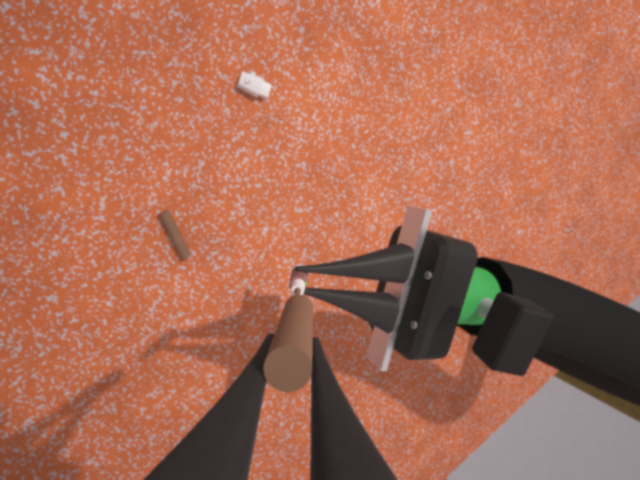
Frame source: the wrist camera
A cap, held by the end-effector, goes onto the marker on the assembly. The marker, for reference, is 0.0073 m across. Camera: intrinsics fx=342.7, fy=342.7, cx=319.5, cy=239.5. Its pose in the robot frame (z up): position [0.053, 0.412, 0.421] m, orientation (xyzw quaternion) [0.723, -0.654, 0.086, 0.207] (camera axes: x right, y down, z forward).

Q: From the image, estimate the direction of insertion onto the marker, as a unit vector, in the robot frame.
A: [0.00, -0.37, -0.93]

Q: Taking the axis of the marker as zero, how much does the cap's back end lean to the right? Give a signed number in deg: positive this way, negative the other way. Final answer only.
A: -2

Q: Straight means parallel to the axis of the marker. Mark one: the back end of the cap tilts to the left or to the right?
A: left

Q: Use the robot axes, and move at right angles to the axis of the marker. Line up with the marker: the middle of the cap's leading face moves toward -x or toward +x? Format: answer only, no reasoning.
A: -x

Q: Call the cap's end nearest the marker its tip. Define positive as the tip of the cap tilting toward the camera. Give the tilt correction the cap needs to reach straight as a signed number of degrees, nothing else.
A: 5

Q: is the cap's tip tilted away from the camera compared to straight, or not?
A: yes

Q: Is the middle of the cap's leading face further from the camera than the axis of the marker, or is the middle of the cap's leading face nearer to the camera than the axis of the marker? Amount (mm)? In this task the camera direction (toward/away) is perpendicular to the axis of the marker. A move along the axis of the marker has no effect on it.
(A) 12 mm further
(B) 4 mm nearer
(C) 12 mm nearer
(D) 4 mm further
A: B

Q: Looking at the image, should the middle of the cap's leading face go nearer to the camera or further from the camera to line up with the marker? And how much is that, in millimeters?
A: 4 mm further

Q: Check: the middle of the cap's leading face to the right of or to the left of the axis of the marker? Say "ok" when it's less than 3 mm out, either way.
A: ok

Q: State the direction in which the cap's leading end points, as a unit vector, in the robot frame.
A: [-0.08, -0.39, -0.92]
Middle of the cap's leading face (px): (298, 308)
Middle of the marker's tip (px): (297, 295)
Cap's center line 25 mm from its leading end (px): (295, 327)
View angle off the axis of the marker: 18°
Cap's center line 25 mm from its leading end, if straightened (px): (296, 333)
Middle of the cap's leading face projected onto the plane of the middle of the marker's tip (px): (300, 288)
